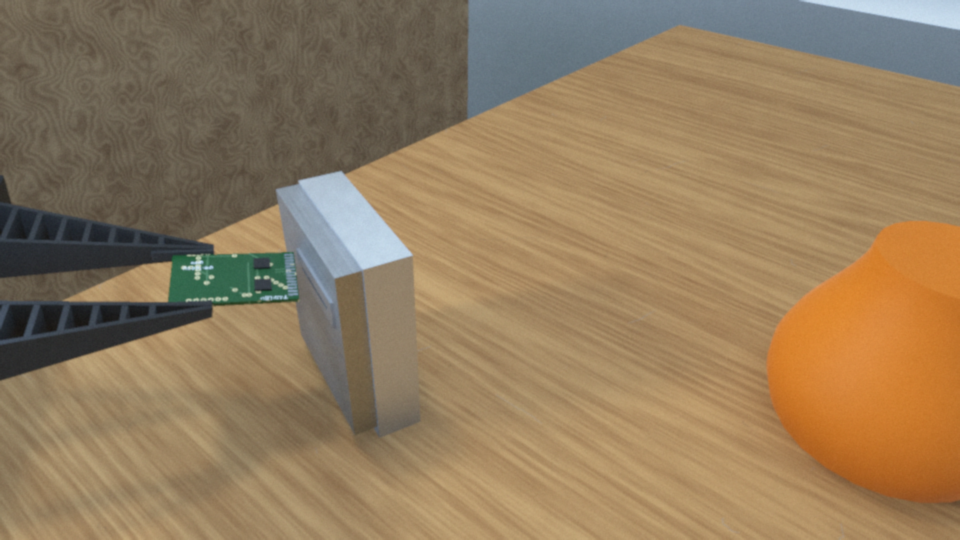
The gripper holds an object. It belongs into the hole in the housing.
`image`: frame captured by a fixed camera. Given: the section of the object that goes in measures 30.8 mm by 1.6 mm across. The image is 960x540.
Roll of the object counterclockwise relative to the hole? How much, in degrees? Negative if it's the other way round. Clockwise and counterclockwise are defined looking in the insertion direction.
-4
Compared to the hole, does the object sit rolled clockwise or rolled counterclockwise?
clockwise
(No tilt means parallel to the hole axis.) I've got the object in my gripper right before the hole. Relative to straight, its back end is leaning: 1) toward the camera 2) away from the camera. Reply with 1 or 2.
2
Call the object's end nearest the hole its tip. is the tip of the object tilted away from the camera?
no
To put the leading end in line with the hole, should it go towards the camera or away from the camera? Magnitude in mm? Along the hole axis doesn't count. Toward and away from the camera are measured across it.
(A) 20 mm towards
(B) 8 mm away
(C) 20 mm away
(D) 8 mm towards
D
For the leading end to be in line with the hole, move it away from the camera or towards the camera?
towards
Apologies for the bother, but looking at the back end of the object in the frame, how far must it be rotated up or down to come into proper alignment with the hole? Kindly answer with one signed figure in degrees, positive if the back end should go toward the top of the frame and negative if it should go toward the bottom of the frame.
-14°
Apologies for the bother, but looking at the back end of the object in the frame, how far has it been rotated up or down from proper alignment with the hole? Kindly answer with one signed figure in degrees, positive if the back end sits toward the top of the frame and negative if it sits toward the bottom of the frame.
+14°
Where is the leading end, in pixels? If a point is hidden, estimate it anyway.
[296, 275]
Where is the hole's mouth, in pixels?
[314, 287]
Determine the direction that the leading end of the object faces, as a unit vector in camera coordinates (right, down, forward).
[0.95, -0.04, 0.31]
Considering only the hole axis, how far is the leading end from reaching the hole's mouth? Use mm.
4 mm
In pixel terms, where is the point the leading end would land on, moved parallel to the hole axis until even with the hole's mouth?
[305, 273]
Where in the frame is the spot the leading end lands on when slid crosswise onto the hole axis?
[304, 290]
